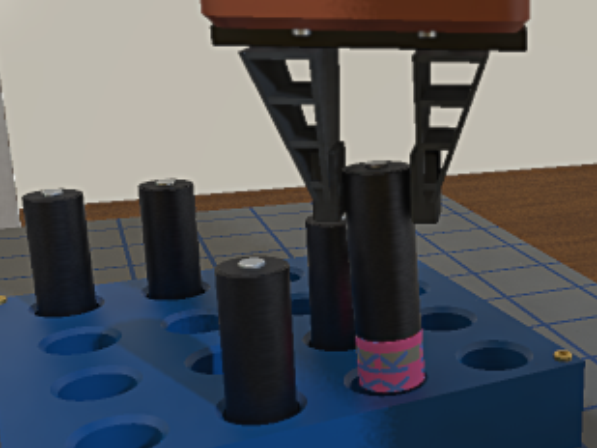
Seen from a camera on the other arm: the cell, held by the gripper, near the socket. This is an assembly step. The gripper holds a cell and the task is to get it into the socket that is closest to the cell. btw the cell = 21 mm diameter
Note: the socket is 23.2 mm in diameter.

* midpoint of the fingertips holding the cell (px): (378, 215)
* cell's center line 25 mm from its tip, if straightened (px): (390, 306)
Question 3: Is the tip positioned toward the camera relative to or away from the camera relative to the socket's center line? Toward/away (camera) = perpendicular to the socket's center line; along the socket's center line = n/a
toward
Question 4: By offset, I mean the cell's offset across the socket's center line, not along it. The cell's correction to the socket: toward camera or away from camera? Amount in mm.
Away from camera, 2.4 mm.
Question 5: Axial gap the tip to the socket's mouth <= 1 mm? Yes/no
yes
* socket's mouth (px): (385, 378)
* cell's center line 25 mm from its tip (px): (386, 306)
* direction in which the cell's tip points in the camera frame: [0.03, 0.96, 0.29]
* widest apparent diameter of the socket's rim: 72 px
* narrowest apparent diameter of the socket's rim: 29 px
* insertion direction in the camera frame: [-0.02, 0.96, 0.29]
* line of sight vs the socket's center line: 66 degrees
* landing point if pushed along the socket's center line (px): (392, 381)
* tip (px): (392, 379)
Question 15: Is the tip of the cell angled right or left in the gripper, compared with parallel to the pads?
right
